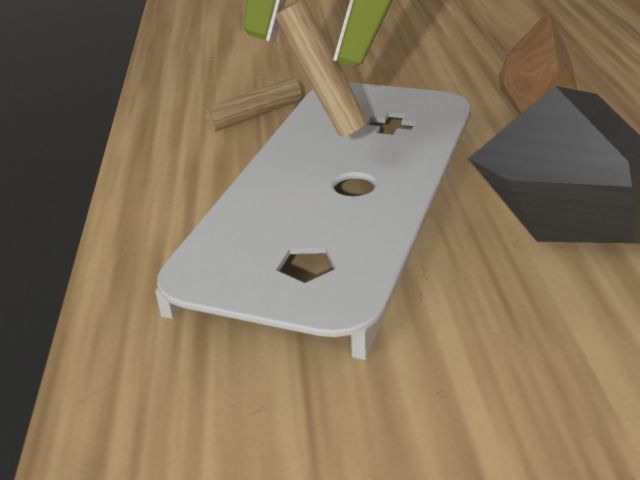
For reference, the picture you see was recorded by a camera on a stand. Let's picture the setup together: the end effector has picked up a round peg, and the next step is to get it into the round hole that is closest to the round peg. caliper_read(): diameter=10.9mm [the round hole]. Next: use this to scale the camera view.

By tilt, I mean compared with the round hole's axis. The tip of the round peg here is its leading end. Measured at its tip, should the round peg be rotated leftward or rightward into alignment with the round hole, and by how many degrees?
Leftward, 25°

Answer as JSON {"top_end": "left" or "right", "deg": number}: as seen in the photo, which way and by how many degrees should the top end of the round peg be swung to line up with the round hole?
{"top_end": "right", "deg": 25}

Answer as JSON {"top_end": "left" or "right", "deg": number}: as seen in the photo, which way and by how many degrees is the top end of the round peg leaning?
{"top_end": "left", "deg": 25}

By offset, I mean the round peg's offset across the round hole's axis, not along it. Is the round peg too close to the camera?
No.

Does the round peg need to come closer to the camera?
Yes.

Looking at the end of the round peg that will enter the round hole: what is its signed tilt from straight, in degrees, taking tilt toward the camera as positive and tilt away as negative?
12°
